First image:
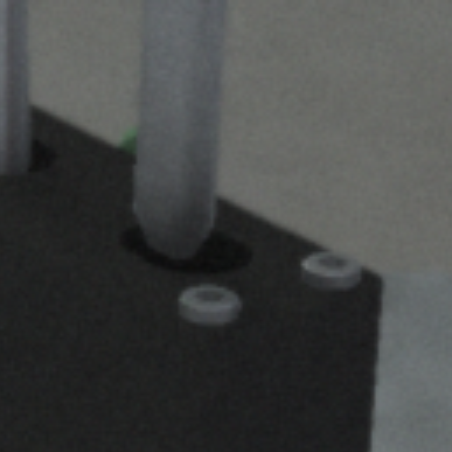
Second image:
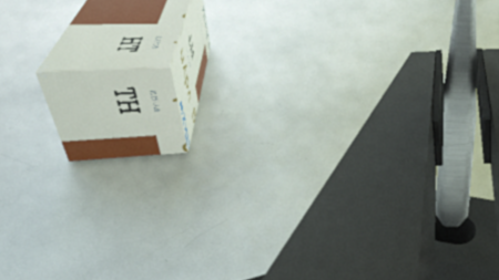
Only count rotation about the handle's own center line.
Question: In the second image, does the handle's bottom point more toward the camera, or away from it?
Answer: Away
